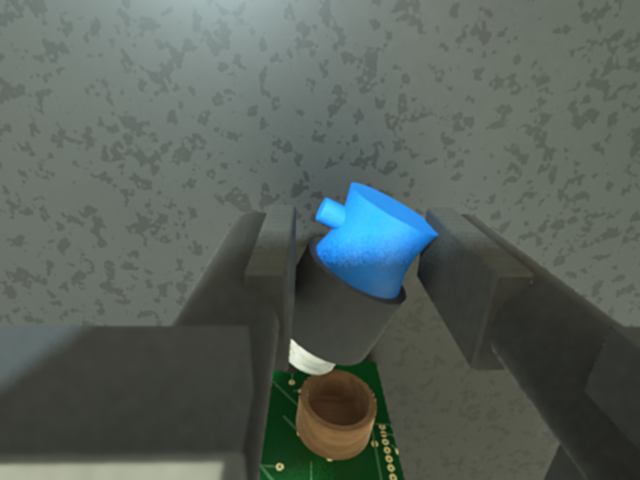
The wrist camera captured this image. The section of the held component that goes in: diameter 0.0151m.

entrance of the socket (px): (338, 397)
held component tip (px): (306, 351)
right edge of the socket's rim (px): (369, 404)
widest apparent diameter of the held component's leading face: 58 px
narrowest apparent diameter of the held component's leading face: 36 px
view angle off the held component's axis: 54 degrees
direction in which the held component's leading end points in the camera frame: [-0.45, 0.83, 0.34]
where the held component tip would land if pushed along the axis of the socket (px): (299, 397)
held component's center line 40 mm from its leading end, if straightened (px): (330, 196)

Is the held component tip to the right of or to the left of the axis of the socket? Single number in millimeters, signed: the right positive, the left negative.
-10.3

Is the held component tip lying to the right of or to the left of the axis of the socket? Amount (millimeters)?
left, 10.3 mm

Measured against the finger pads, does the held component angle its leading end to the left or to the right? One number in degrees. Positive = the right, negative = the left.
-26

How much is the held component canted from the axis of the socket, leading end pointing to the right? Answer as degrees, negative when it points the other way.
-19

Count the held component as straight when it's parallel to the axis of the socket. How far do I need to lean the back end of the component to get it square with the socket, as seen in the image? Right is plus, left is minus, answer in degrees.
-19°

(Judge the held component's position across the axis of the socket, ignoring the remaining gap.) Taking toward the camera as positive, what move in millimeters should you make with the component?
-2.9 mm

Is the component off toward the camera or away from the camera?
toward the camera

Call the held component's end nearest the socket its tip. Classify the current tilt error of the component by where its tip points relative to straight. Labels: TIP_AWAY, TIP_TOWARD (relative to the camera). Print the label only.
TIP_TOWARD
